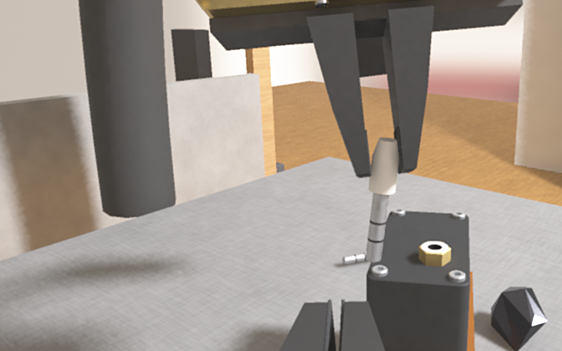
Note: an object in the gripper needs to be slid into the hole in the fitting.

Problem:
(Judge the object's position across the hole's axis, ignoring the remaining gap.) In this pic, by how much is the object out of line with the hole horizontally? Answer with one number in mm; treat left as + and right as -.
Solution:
+26 mm

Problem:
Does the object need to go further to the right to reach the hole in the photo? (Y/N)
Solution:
Y

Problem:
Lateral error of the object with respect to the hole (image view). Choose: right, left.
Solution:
Left

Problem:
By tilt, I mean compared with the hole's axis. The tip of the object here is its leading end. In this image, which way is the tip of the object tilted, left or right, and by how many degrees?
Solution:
Left, 6.7 degrees

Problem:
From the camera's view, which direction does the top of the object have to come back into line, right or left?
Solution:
Left

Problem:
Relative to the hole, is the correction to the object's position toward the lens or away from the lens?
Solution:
Away from the lens

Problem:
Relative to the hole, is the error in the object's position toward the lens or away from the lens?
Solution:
Toward the lens
